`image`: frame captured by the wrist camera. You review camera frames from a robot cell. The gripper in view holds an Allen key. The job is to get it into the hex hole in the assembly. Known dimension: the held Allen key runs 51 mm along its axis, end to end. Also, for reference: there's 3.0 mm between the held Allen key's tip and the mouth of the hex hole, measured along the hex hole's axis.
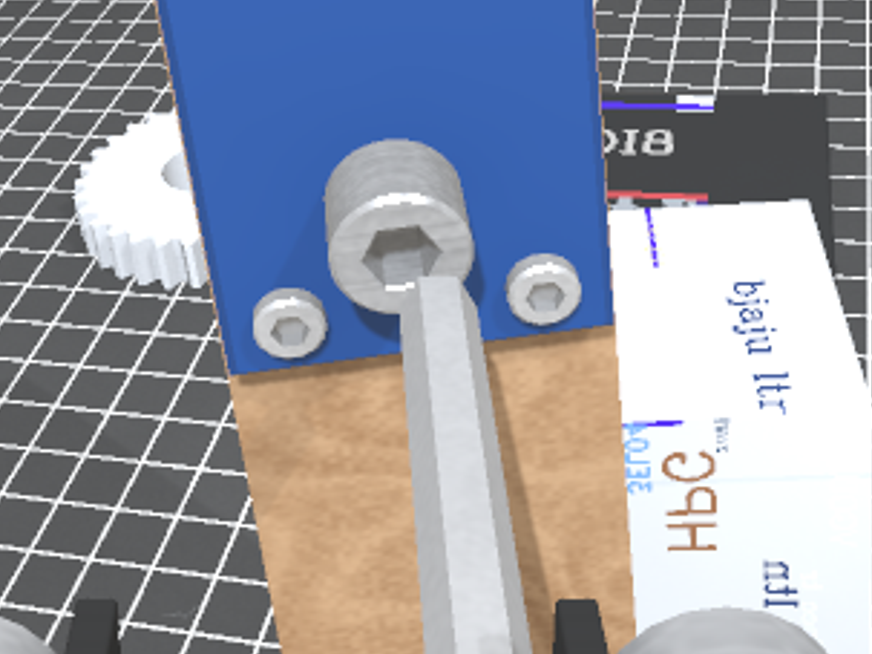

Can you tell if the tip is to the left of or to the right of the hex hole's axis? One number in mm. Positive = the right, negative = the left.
2
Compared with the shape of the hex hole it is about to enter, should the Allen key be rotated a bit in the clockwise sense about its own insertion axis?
No
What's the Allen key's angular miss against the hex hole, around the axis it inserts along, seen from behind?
7 degrees clockwise
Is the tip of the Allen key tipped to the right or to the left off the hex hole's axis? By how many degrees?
Right, 2°
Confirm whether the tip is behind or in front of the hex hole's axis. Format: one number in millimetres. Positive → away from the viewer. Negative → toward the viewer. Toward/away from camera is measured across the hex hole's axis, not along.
2
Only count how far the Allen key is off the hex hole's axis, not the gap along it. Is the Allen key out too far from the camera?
Yes
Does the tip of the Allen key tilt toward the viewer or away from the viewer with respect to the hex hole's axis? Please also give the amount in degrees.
Away, 7°
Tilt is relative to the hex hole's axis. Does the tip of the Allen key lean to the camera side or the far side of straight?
It leans to the far side, by 7°.
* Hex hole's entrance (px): (401, 258)
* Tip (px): (437, 304)
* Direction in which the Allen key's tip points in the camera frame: [0.00, -0.31, 0.95]
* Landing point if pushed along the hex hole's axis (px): (432, 277)
